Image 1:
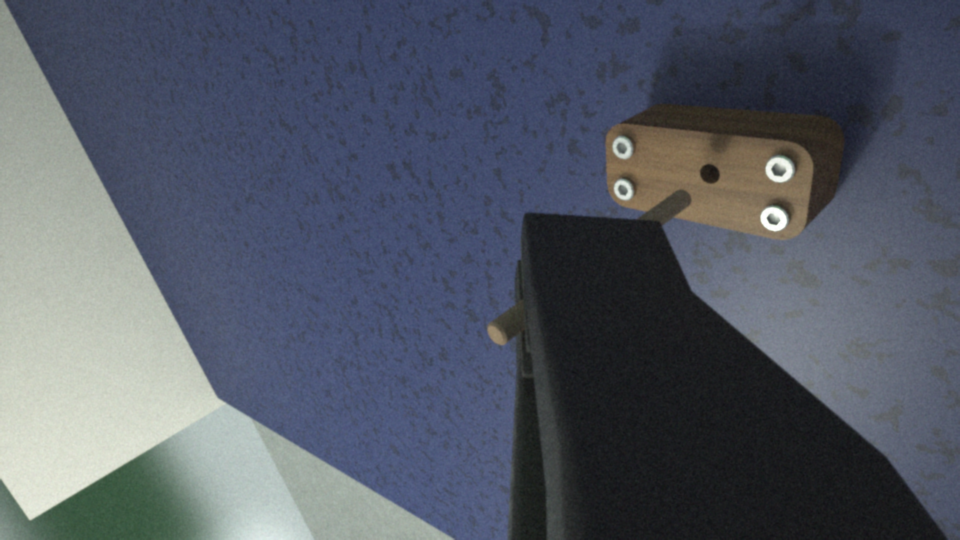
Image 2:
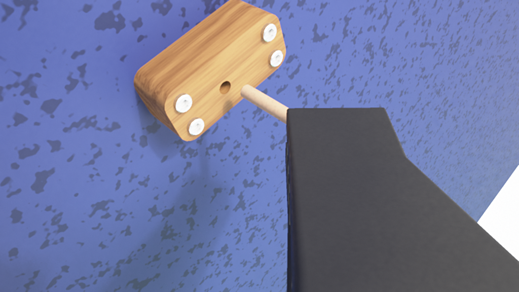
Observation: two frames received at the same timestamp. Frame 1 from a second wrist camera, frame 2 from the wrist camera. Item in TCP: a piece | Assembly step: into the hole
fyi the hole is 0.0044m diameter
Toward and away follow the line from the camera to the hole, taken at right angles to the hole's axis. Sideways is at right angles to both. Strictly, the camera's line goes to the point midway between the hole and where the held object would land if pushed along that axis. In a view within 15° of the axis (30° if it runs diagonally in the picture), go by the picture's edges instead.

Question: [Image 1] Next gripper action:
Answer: Shift the piece 0.08 cm up in the image and 0.27 cm towards the camera. Then slide it straight in.

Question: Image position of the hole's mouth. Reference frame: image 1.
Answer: (709, 173)

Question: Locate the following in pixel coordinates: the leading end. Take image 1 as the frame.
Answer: (683, 197)

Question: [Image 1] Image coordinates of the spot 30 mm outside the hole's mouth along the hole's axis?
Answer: (631, 230)

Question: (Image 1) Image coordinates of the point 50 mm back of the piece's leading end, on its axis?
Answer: (525, 313)

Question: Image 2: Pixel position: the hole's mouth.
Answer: (225, 87)

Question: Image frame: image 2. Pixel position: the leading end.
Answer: (244, 90)

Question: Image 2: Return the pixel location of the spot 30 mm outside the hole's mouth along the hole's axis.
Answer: (296, 132)

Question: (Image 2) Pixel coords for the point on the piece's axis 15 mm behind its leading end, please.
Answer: (281, 112)

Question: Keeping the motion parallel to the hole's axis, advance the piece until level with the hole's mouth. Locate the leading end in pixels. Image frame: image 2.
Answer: (226, 79)

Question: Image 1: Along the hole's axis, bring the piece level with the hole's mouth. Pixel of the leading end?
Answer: (703, 183)

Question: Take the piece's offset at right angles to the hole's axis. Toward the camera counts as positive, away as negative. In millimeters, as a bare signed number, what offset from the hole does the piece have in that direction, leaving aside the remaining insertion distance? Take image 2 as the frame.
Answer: 1.5
